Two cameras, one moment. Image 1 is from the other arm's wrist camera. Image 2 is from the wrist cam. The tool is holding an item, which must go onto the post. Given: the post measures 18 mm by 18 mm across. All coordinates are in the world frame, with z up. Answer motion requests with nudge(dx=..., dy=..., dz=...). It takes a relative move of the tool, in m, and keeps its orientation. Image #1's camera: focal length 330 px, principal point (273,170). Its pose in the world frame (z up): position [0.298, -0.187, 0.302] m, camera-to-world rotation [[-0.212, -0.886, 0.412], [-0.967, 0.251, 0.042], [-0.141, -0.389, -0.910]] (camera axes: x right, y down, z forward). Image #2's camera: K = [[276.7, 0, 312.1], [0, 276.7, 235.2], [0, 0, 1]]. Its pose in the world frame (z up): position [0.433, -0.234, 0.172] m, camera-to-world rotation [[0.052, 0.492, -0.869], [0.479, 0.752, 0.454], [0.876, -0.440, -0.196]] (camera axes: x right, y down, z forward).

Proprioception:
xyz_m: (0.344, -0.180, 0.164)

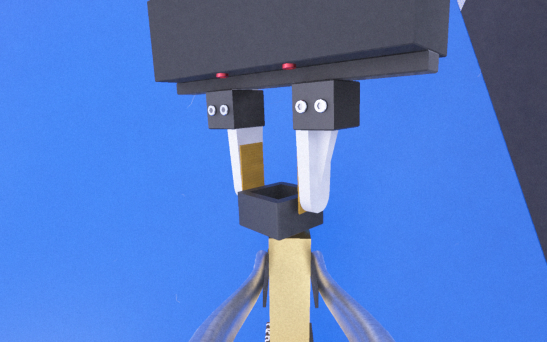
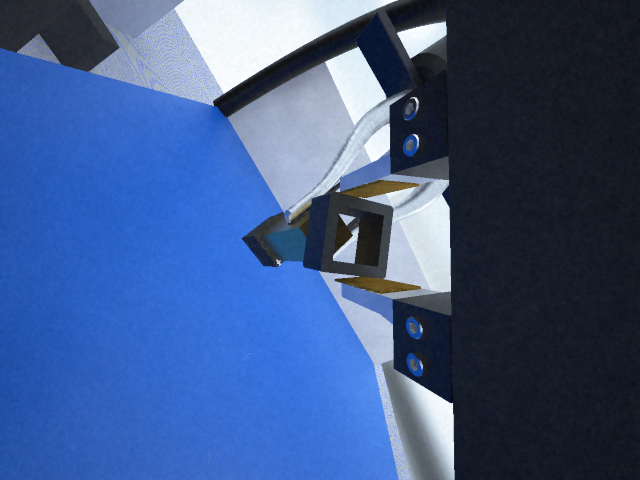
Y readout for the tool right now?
-0.180 m

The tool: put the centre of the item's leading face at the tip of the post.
nudge(dx=-0.003, dy=-0.003, dz=-0.003)
